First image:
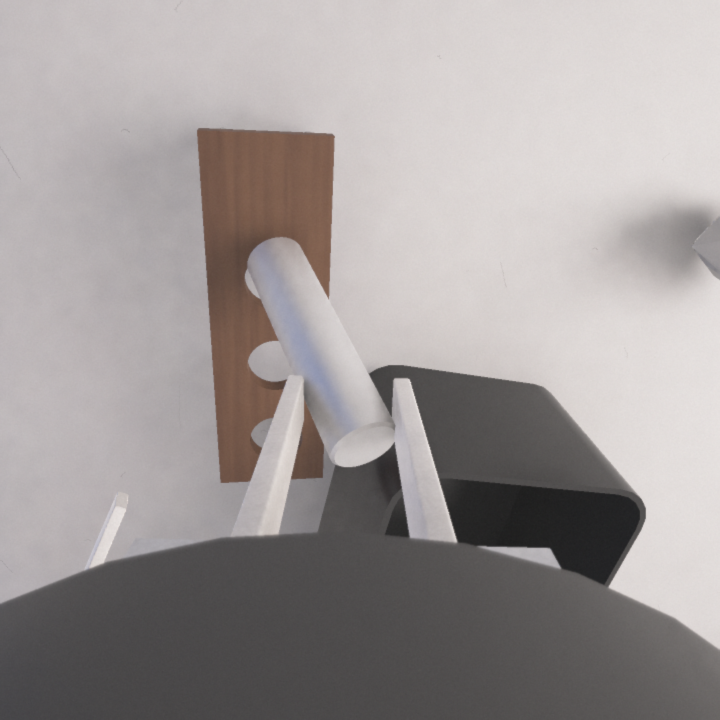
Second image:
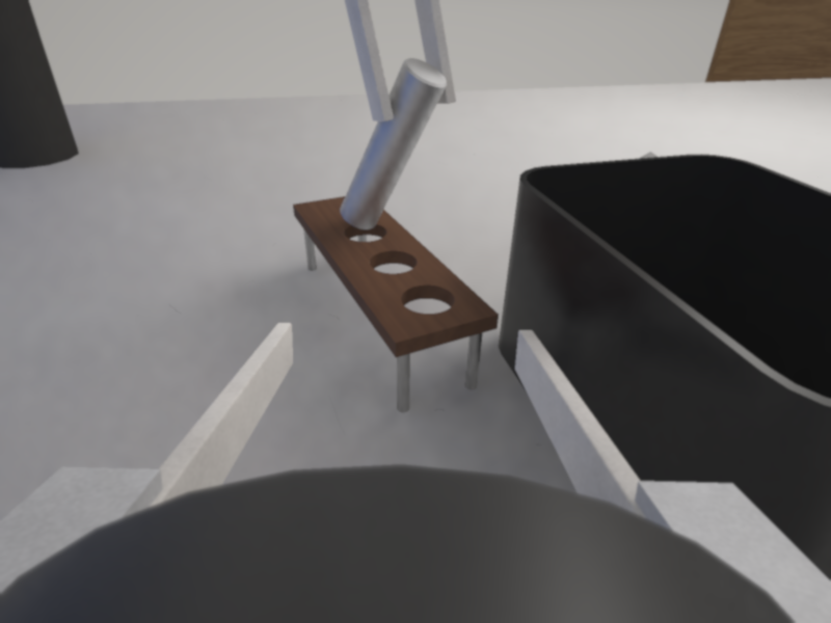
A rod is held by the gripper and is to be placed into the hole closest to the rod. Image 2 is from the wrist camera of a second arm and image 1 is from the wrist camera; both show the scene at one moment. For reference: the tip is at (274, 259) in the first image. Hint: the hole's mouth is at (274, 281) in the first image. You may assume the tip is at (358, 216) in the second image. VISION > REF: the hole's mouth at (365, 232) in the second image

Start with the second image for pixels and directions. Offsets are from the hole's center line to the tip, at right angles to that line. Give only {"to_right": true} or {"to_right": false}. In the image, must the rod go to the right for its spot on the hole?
{"to_right": true}
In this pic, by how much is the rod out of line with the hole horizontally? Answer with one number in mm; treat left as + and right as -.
+3.2 mm
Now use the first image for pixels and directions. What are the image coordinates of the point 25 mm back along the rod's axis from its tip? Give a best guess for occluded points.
(299, 310)
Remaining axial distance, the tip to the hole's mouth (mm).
4.1 mm
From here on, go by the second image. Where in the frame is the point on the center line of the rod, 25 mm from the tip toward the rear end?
(377, 176)
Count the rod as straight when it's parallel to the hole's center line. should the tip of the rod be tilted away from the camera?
no
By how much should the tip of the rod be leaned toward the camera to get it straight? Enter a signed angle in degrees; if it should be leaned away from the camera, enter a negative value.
15°
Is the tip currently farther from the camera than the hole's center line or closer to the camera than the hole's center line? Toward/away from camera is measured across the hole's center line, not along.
Farther
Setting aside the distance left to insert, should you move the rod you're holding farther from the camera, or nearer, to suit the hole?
Nearer
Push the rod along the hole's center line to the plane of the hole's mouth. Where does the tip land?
(358, 224)
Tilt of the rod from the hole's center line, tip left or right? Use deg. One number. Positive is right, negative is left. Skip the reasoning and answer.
-23
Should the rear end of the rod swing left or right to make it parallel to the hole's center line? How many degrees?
23° left
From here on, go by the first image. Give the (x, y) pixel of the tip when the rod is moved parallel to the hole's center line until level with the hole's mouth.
(274, 255)
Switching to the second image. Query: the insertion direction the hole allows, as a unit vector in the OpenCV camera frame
[-0.01, 0.83, 0.55]
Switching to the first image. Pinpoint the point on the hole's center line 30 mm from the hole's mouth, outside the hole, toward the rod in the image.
(277, 316)
